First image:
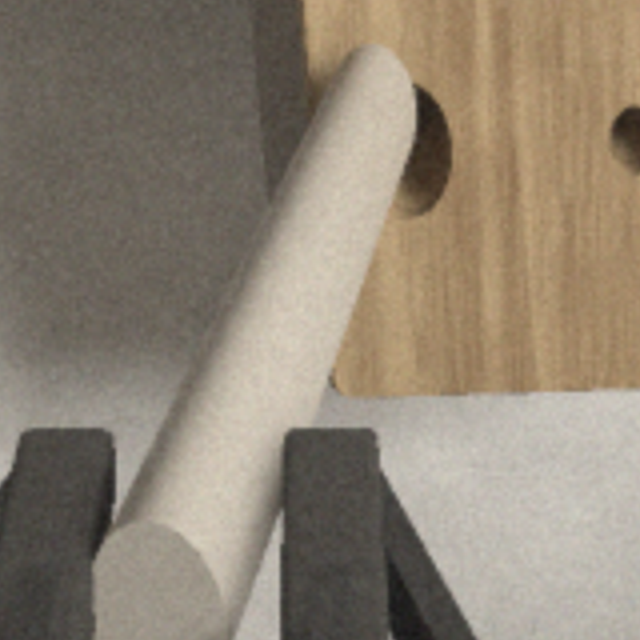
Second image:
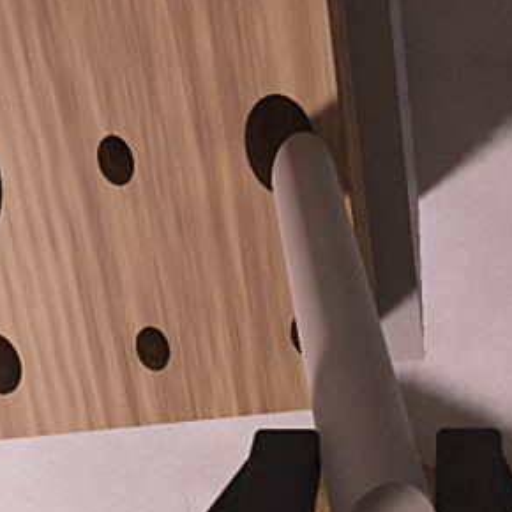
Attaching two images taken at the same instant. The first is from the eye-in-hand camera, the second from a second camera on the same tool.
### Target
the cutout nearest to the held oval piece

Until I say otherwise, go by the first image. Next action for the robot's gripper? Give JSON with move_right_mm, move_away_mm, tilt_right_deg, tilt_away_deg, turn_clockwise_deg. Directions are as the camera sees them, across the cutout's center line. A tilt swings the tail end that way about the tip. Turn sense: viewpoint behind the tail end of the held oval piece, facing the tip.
{"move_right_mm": 3.5, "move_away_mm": 5.7, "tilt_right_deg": 11, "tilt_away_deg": 1, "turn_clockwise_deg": -4}

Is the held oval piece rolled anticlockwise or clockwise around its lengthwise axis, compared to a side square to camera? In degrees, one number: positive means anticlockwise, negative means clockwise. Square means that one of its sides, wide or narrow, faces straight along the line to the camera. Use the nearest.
+19.4
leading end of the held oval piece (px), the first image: (372, 112)
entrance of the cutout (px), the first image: (402, 150)
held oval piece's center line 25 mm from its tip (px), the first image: (323, 228)
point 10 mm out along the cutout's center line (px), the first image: (403, 197)
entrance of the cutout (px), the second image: (280, 145)
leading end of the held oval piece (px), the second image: (303, 179)
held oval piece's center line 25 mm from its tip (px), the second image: (323, 264)
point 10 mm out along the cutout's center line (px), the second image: (274, 175)
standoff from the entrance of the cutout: 1.2 mm
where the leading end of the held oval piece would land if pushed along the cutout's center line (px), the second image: (304, 175)
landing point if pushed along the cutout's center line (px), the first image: (372, 107)
